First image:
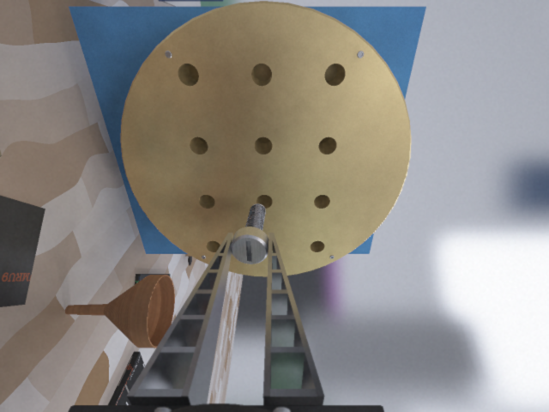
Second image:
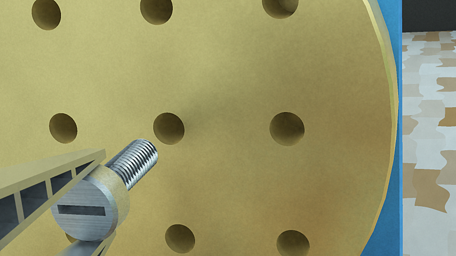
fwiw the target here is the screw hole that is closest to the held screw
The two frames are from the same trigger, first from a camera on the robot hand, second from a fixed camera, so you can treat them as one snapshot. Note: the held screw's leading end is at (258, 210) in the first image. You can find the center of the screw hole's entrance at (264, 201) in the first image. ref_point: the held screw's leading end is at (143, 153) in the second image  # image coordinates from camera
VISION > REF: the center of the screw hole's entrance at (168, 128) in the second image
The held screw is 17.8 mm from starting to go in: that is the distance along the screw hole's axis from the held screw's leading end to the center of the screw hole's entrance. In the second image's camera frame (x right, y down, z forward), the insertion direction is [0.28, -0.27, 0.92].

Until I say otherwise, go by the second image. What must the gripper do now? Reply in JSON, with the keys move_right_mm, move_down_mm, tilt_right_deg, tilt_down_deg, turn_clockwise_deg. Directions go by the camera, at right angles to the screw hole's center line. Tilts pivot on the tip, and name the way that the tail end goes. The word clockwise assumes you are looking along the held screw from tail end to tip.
{"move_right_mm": 2.8, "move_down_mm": -4.4, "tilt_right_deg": 0, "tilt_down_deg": -4, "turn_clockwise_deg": 0}
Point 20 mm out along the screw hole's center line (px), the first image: (263, 215)
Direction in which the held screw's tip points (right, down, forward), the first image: [0.07, -0.52, 0.85]
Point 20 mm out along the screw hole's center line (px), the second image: (147, 143)
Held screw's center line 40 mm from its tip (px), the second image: (91, 200)
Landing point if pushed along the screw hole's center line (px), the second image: (162, 139)
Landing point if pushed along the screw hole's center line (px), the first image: (259, 198)
